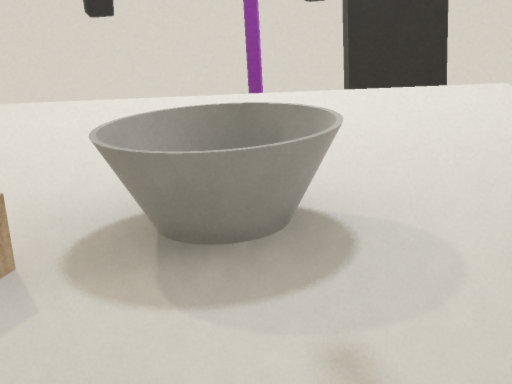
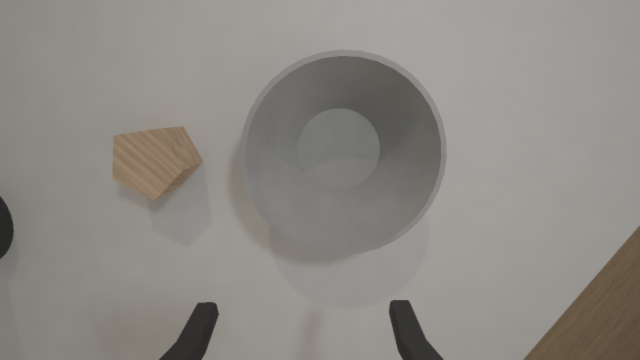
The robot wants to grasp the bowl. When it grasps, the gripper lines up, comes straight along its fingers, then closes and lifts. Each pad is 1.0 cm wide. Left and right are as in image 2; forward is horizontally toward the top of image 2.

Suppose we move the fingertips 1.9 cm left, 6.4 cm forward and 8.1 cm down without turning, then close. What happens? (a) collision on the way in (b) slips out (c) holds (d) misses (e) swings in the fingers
e

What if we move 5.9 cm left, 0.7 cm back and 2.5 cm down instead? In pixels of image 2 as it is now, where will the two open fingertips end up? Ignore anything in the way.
(129, 293) and (275, 291)

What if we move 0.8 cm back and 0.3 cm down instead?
(220, 319) and (387, 317)

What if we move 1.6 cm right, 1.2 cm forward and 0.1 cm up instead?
(249, 288) and (424, 286)
